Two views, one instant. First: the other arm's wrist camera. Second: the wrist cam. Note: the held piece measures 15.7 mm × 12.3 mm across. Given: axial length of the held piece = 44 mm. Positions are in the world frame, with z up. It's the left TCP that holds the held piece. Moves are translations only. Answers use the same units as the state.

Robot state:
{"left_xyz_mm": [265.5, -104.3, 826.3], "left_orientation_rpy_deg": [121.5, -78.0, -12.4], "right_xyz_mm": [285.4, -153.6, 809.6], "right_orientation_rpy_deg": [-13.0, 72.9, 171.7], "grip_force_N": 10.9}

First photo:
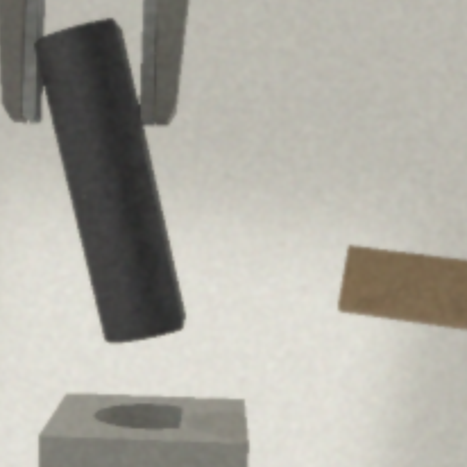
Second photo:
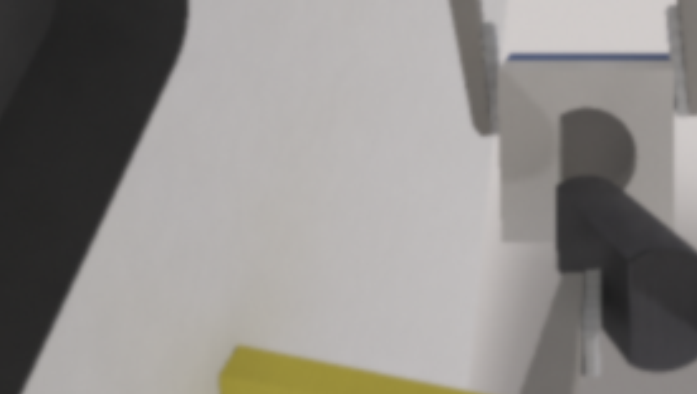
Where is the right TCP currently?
[285.4, -153.6, 809.6]
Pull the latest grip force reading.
10.9 N
